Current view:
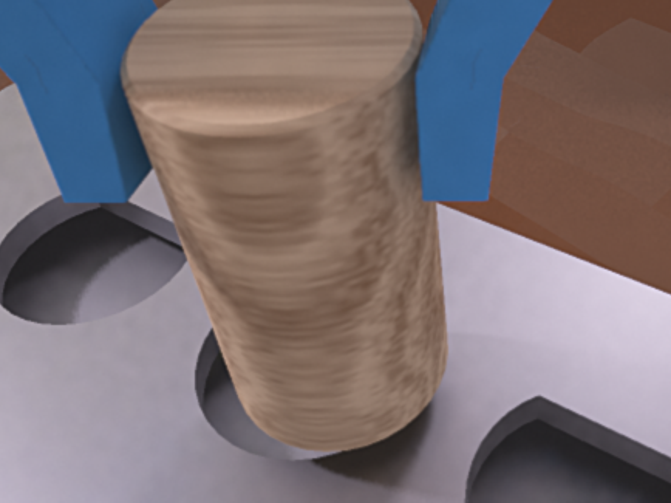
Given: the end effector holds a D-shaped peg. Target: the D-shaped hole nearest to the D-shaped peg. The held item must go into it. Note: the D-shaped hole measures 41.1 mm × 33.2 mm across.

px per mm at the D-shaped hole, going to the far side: 4.5
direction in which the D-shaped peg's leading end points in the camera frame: [0.03, 0.77, 0.64]
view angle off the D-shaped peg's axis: 36 degrees
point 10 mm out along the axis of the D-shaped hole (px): x=303, y=319
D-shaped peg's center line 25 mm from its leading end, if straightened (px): x=326, y=256
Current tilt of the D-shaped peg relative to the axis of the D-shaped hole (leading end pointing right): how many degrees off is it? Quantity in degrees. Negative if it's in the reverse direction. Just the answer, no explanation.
2
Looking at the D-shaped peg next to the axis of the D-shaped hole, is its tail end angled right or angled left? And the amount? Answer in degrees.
2 degrees left
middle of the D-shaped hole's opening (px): x=310, y=354
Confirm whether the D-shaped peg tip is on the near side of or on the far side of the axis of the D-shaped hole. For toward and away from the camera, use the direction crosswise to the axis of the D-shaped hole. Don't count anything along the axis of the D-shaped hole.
near side
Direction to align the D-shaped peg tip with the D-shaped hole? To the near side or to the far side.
far side
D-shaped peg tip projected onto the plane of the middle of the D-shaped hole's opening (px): x=346, y=374
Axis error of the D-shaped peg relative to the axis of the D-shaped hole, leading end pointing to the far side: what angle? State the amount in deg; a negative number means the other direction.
1
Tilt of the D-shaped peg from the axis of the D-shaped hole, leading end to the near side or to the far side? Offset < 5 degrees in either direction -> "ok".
ok
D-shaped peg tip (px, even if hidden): x=343, y=355
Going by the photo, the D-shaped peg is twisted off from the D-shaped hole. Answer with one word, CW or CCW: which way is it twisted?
CCW
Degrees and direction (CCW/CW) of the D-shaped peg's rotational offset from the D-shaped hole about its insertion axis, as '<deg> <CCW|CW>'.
28 CCW
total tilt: 2 degrees
